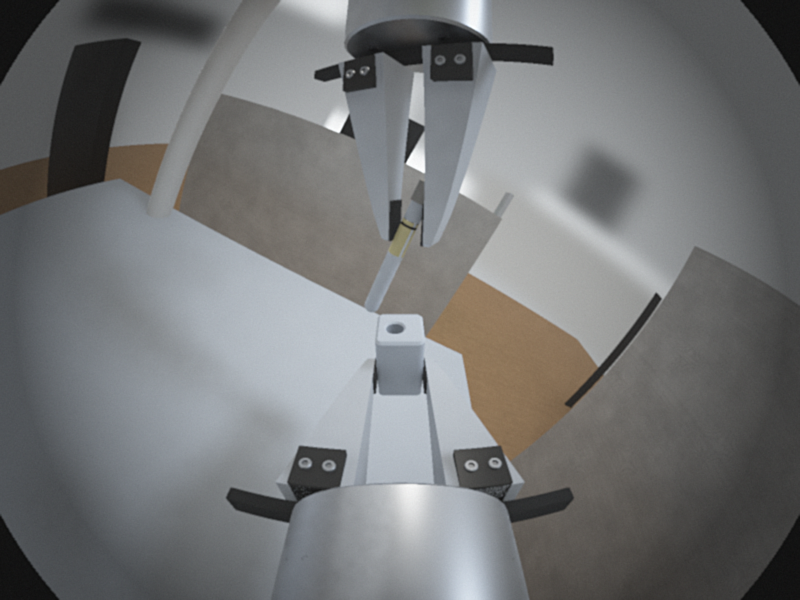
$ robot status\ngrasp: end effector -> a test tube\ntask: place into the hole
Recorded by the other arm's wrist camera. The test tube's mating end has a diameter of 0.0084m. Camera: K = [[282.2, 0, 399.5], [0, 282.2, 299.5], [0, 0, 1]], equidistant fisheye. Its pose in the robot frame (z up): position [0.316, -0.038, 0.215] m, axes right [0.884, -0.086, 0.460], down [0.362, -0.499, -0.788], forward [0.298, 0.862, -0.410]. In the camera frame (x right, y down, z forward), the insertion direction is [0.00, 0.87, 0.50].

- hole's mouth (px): (395, 327)
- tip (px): (369, 310)
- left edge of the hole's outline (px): (386, 327)
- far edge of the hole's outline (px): (394, 322)
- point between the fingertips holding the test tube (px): (409, 241)
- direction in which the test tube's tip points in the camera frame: [-0.40, 0.78, 0.47]
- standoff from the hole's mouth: 0.0006 m
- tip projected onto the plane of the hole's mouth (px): (369, 311)
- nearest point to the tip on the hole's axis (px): (395, 326)
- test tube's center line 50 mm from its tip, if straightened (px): (364, 226)
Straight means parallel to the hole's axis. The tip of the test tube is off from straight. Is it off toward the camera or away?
away
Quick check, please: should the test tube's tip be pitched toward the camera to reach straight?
Yes
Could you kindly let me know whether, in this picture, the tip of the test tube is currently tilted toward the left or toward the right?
The tip is tilted toward the left.
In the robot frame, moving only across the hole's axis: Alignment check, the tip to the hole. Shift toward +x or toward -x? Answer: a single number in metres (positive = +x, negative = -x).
0.0122
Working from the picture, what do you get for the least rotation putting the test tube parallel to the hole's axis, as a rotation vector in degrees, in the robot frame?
[-3, -24, -1]
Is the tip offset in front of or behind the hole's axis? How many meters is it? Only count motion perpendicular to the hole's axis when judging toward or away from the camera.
behind, 0.0169 m
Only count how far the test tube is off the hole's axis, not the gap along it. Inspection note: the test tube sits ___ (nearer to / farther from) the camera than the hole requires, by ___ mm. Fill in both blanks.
Farther from, 16.9 mm
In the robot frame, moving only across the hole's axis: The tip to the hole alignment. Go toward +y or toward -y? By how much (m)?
-y, 0.0171 m
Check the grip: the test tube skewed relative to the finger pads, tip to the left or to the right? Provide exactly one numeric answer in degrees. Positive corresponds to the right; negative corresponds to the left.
-21
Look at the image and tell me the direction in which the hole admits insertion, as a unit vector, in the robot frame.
[0.46, 0.00, -0.89]
